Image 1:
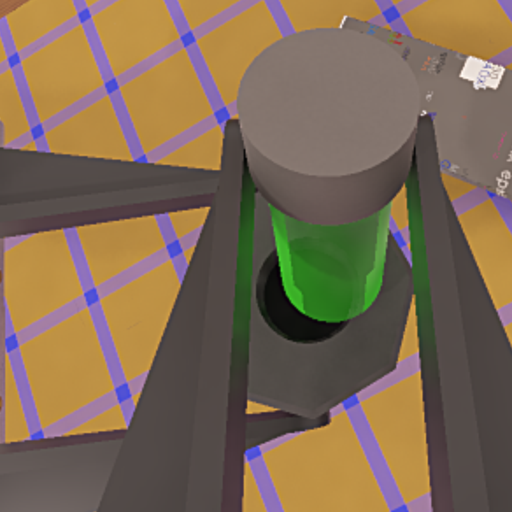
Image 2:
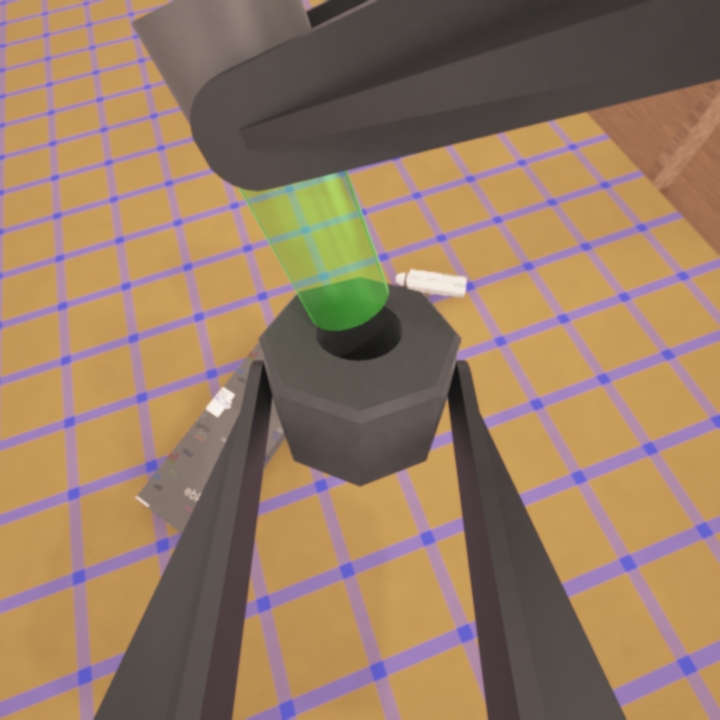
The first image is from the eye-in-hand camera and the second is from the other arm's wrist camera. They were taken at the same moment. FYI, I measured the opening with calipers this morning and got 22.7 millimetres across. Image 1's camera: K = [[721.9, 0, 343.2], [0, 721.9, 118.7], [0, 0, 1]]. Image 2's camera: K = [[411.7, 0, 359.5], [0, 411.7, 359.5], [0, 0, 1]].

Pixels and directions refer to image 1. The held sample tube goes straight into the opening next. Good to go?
Not yet. Swing the held sample tube's back end 2° right and 18° toward the bottom of the picture, pivoting on its tip. Move the held sample tube 5.2 mm left and 3.0 mm toward the bottom of the picture. Then guide it straight in.
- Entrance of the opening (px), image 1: [307, 289]
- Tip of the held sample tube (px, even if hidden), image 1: [332, 274]
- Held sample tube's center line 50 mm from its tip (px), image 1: [329, 152]
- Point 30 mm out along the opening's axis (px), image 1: [307, 281]
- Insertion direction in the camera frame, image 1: [-0.04, 0.27, 0.96]
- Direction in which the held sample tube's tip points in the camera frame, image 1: [0.00, 0.56, 0.83]
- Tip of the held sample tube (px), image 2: [349, 303]
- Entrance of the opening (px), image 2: [358, 328]
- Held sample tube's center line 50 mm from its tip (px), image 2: [255, 93]
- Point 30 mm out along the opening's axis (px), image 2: [358, 220]
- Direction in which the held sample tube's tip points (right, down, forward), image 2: [0.32, 0.65, 0.69]
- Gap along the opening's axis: 3.7 mm
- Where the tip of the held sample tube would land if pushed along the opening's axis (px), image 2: [350, 314]
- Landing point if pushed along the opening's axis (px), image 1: [331, 275]
